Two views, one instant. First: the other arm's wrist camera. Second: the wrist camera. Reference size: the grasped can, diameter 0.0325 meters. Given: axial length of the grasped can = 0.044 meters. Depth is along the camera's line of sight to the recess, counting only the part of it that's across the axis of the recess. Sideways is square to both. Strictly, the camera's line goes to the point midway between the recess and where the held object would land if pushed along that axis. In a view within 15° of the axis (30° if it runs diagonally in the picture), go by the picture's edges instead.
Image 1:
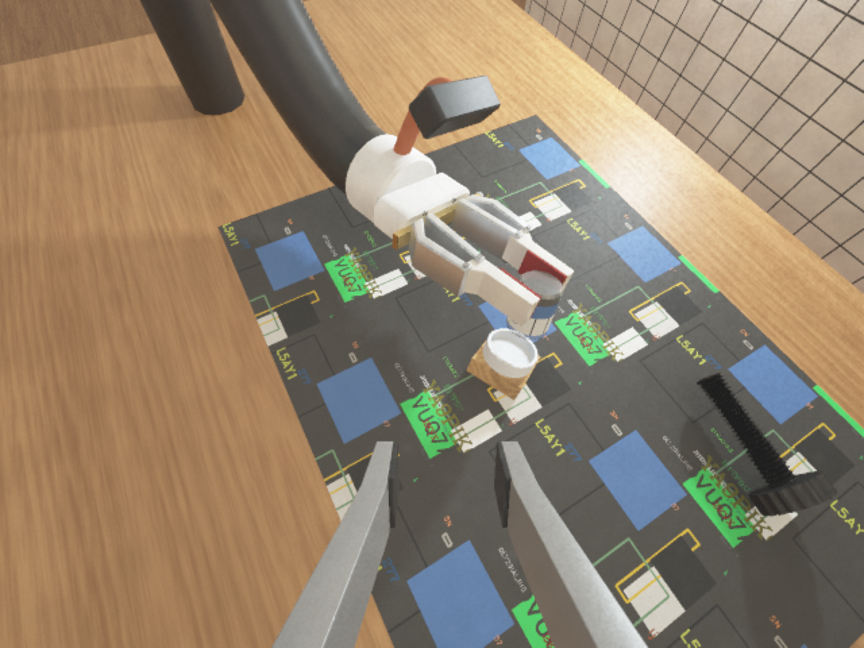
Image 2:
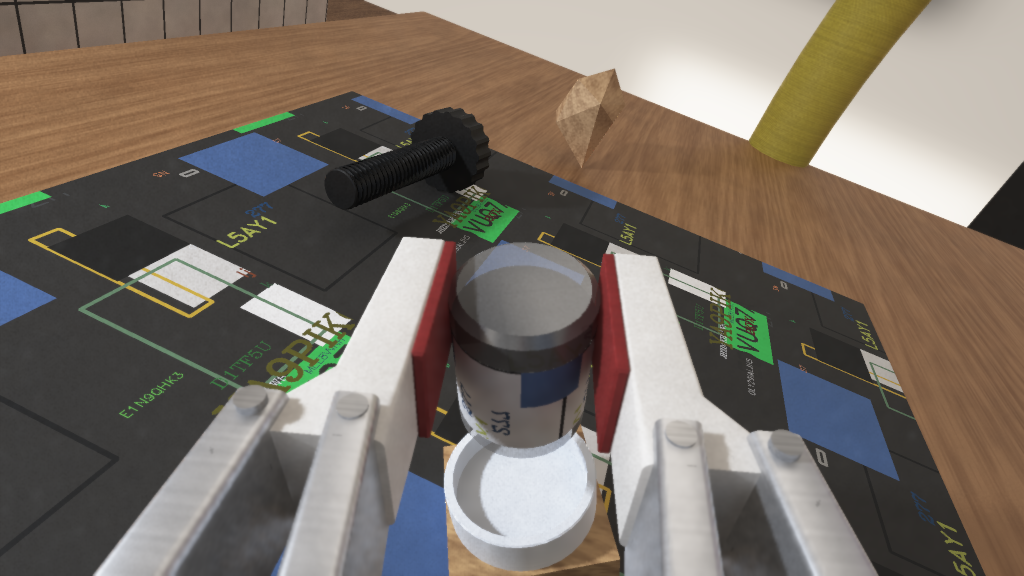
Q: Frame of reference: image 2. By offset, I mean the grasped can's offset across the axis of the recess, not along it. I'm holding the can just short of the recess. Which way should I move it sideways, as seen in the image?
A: Left.
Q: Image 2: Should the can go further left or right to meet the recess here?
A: left
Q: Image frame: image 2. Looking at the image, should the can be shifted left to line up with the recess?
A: Yes
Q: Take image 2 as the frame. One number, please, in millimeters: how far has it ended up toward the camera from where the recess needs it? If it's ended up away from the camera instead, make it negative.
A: -1 mm
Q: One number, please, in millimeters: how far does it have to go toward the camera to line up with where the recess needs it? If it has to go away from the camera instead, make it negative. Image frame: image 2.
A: +1 mm
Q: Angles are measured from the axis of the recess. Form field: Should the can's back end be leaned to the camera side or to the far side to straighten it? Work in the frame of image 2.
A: The back end should be leaned 7° to the far side.
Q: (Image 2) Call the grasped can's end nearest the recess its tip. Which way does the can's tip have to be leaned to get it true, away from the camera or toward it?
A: Toward
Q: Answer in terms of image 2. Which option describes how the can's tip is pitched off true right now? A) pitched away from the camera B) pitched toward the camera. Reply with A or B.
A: A
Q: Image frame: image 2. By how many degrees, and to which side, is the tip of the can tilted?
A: 4° to the left
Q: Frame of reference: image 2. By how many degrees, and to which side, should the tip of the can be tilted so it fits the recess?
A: 4° to the right
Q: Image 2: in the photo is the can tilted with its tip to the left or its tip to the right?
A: left
